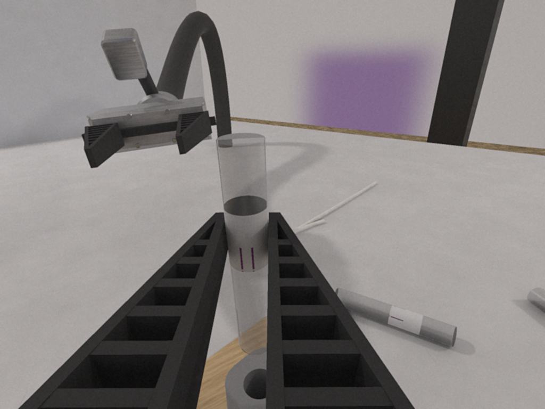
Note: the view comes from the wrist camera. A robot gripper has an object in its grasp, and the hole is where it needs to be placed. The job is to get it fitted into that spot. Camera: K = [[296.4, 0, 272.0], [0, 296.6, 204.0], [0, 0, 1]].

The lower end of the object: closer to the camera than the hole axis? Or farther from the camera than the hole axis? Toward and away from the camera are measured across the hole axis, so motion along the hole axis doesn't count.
Closer
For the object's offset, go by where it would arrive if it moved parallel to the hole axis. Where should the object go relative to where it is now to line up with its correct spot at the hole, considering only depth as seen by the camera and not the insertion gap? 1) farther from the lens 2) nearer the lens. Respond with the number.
1
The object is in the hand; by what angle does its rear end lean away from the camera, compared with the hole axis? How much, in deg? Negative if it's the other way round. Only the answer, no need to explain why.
-3
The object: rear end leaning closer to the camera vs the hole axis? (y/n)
Yes
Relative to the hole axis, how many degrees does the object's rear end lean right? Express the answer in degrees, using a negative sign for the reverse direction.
-1
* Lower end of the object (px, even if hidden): (255, 341)
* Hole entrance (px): (259, 383)
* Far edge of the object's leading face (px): (255, 328)
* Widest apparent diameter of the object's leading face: 30 px
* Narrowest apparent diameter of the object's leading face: 26 px
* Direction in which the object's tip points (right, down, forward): [0.02, 0.89, 0.46]
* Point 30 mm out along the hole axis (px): (258, 338)
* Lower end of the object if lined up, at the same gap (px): (257, 337)
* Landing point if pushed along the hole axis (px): (257, 387)
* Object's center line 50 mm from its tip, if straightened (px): (252, 244)
